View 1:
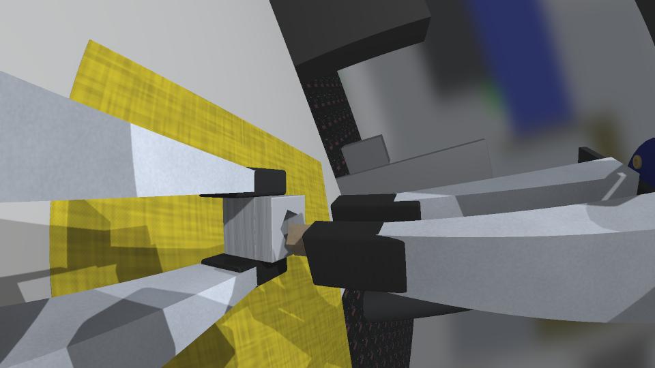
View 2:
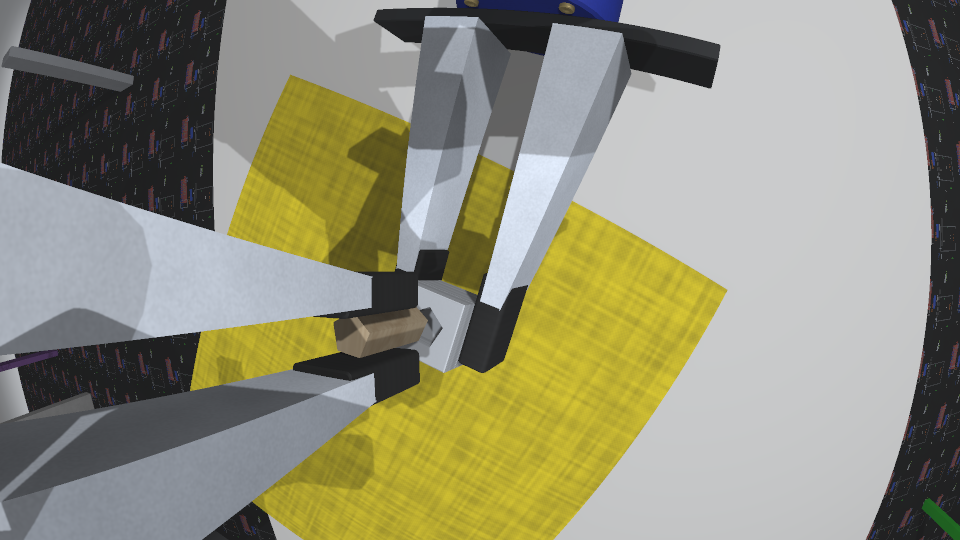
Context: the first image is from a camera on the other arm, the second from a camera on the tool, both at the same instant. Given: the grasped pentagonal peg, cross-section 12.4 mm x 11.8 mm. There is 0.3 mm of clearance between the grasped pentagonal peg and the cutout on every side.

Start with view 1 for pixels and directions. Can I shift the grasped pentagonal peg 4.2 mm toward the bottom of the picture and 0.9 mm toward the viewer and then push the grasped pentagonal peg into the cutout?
No. That move goes the wrong way. Tilt the grasped pentagonal peg's back end 2° toward the bottom of the picture, pivoting on its tip. Twist it 10° clockwise, as seen from its back end. Shift the grasped pentagonal peg 4.2 mm toward the top of the picture and 0.9 mm toward the viewer. Then slide it straight in.
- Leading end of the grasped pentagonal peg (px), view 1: (295, 238)
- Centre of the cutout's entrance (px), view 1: (290, 226)
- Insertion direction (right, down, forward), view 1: [-0.90, 0.00, 0.43]
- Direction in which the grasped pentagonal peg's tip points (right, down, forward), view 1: [-0.90, 0.04, 0.43]
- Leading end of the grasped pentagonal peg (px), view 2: (410, 322)
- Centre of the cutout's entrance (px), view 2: (424, 326)
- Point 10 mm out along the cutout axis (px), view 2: (407, 330)
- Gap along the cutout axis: 1.9 mm
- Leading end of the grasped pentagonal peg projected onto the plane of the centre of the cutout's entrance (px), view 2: (413, 321)
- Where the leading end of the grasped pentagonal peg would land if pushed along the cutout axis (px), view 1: (290, 237)
